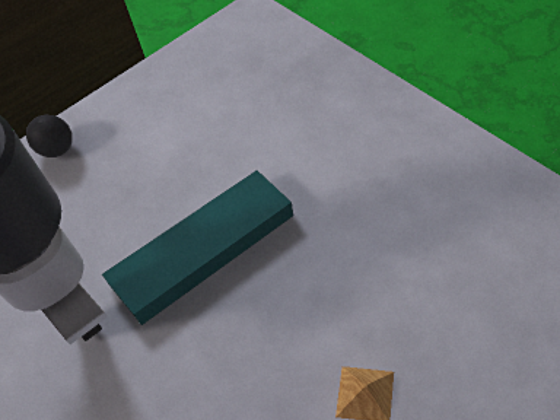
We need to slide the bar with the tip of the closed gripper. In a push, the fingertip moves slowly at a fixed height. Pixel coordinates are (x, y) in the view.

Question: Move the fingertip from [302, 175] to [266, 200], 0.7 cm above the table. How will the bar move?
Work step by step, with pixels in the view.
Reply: In the view, it goes mostly left.
The center of mass is at [202, 243].
The push's line passes through the center of mass.
Pushing left, through the center of mass, slides it with almost no turn.
Answer: It slides along with almost no turn.
